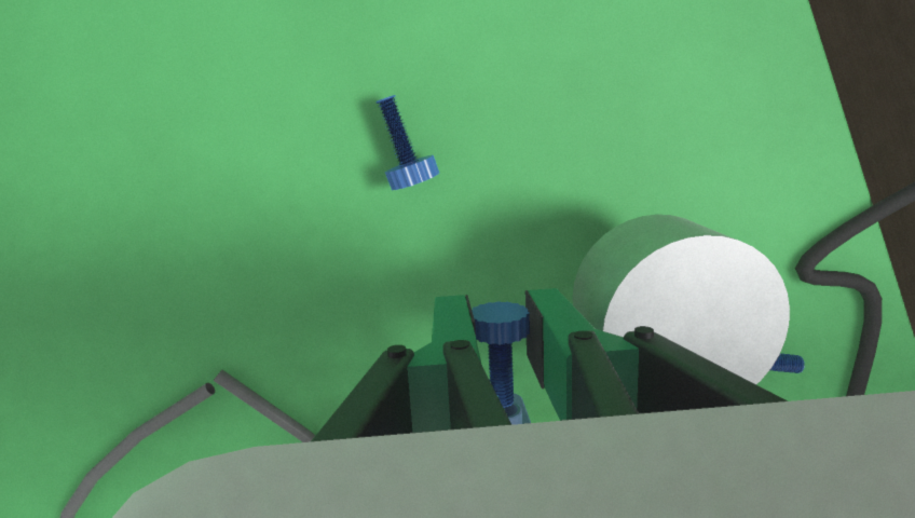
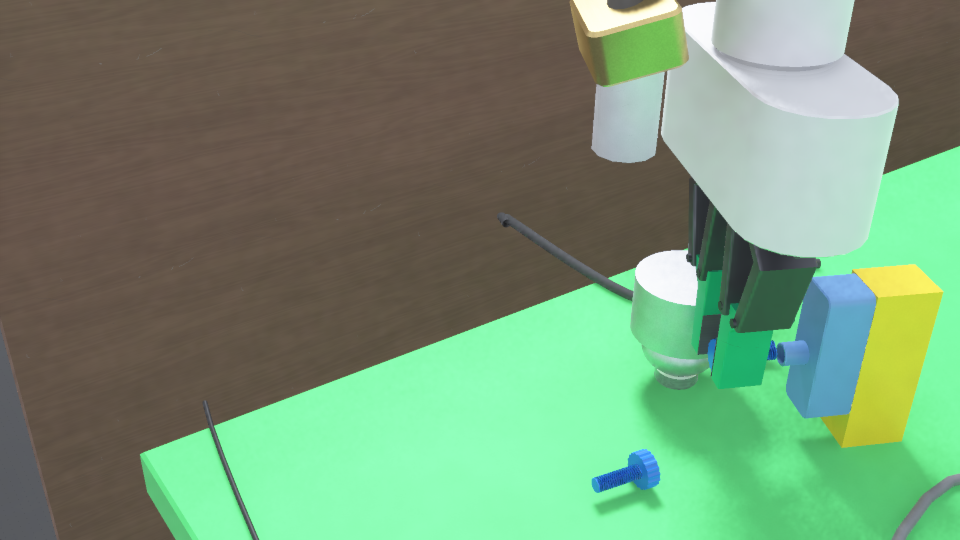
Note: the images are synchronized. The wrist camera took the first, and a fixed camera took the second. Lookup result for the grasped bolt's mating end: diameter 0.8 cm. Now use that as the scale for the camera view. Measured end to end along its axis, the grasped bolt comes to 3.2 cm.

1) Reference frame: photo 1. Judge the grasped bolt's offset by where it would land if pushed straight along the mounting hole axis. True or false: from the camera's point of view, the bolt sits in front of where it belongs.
True
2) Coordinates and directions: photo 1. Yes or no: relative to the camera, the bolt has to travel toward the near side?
No
